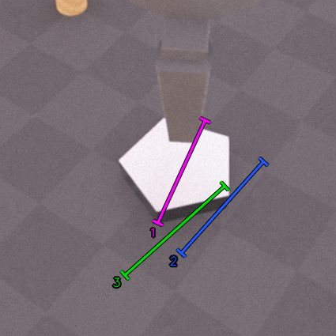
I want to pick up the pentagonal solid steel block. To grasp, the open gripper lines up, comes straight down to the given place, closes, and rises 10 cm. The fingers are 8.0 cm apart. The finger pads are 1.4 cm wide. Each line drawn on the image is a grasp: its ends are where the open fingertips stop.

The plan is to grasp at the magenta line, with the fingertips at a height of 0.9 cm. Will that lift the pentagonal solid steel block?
Yes.
